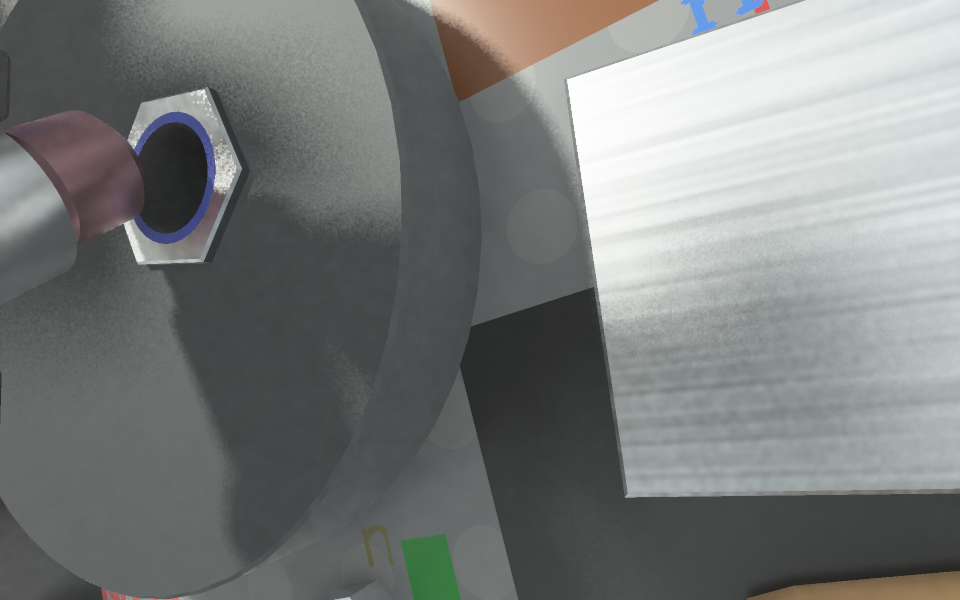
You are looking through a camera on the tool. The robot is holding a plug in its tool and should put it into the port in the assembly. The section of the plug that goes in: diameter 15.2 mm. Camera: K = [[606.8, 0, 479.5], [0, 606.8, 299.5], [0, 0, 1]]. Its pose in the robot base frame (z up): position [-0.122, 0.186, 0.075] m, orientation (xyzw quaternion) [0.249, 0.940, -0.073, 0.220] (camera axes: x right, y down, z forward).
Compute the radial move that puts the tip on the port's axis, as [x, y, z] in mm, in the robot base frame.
[-3.9, 4.2, 0.0]
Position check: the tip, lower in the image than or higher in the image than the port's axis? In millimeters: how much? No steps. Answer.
higher, 0.4 mm
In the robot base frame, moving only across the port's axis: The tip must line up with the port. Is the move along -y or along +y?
+y
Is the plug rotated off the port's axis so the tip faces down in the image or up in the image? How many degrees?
up, 30.8°
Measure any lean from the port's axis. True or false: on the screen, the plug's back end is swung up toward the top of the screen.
False
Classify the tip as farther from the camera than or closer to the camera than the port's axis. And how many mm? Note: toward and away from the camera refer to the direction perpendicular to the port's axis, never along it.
farther, 5.7 mm
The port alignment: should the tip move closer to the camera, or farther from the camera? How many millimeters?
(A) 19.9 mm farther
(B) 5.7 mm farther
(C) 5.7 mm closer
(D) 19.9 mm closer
C
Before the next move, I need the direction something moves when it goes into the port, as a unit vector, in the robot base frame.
[0.00, 0.00, -1.00]
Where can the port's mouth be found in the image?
(169, 178)
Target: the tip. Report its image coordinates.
(114, 162)
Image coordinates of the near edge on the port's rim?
(206, 186)
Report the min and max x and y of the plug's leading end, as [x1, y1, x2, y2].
[83, 123, 145, 198]
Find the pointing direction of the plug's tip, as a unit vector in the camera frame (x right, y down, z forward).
[0.40, -0.50, 0.77]
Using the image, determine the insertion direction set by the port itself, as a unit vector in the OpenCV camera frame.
[0.45, 0.03, 0.89]
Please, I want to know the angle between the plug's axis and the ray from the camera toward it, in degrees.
57.2°
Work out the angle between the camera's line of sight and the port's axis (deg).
54.9°
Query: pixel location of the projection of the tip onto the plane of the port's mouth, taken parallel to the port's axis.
(144, 169)
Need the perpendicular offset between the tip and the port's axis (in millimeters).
5.7 mm
